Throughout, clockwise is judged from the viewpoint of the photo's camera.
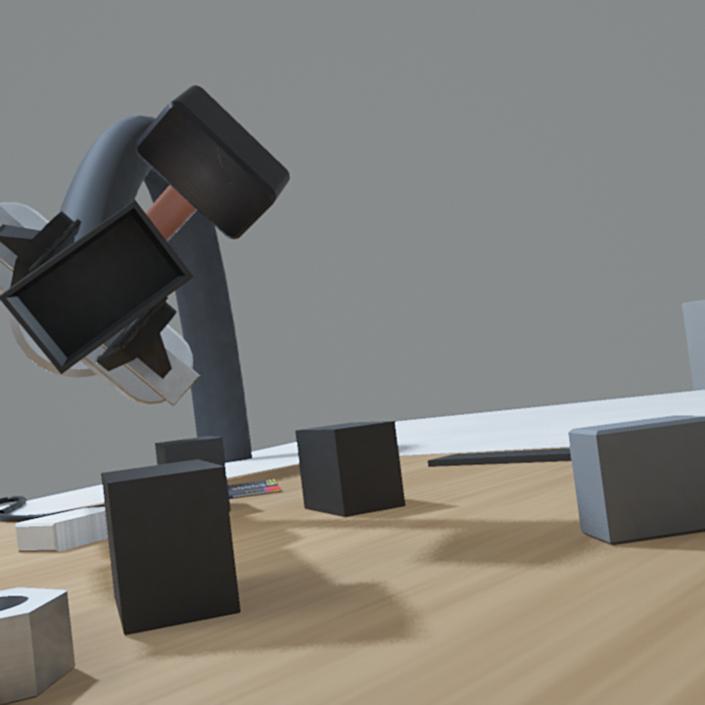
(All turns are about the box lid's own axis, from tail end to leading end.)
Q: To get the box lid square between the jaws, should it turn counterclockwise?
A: yes
